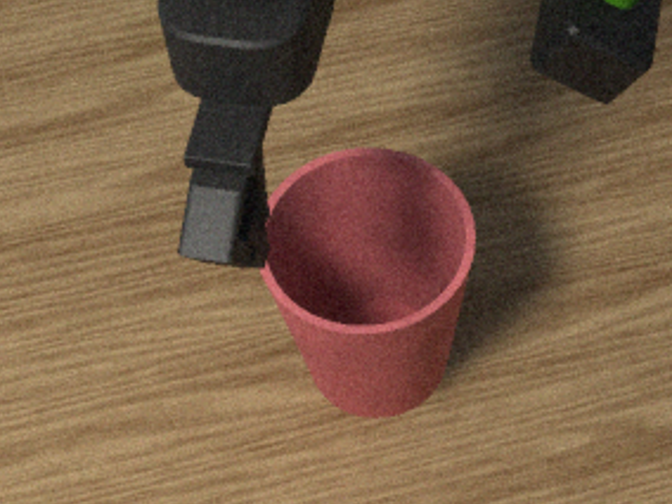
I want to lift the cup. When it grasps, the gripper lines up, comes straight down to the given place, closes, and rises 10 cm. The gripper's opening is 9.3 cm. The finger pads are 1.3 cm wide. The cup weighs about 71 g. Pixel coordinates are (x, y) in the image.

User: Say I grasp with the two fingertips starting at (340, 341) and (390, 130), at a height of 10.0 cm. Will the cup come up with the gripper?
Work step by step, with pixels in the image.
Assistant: Way in: clear.
Between the pads: nothing. They close 0.7 cm short of it.
Answer: No
